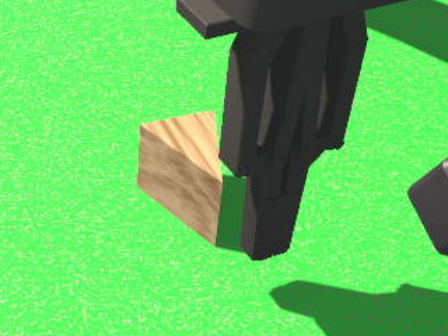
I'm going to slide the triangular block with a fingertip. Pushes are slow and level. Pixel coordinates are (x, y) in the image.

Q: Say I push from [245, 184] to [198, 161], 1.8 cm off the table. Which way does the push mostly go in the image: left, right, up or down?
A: left

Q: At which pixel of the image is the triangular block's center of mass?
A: [188, 169]

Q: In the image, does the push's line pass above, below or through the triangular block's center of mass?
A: Above it

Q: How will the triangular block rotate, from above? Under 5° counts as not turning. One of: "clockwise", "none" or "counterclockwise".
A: counterclockwise
